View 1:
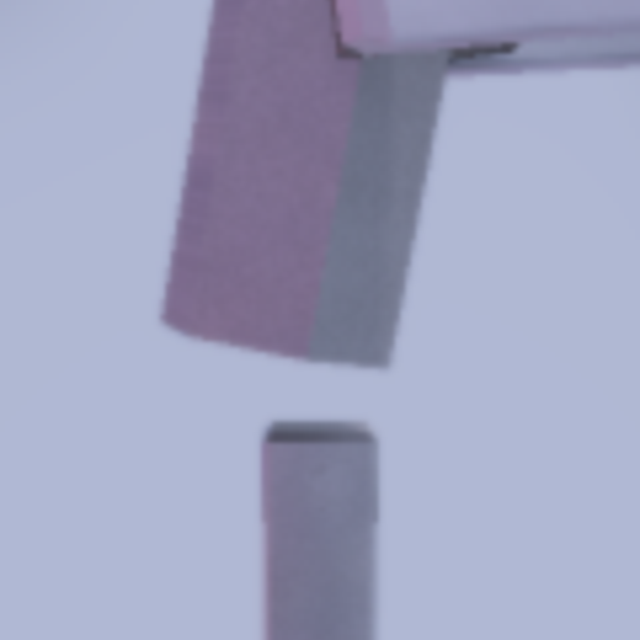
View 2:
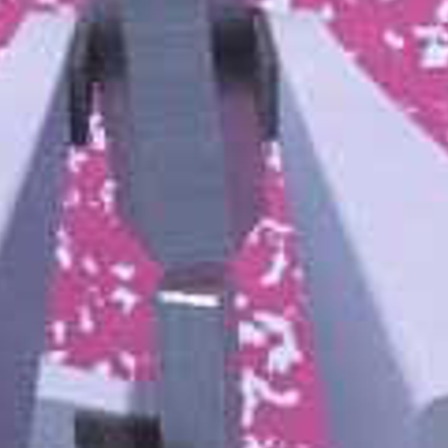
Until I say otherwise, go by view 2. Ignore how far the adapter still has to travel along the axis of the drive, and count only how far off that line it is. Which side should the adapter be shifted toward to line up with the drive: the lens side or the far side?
the lens side
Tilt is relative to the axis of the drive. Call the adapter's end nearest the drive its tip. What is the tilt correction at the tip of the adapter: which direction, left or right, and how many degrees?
Left, 3°
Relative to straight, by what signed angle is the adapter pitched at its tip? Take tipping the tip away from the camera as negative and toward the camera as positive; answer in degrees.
-10°
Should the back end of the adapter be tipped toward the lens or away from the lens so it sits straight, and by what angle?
Away from the lens, 10°
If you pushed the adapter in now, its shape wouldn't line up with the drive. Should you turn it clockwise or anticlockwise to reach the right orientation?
Turn it clockwise.
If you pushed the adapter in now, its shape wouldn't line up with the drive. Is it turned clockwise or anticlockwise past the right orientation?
It's turned anticlockwise past it.
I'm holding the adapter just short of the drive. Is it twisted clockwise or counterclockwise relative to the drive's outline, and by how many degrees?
Counterclockwise, 17 degrees.
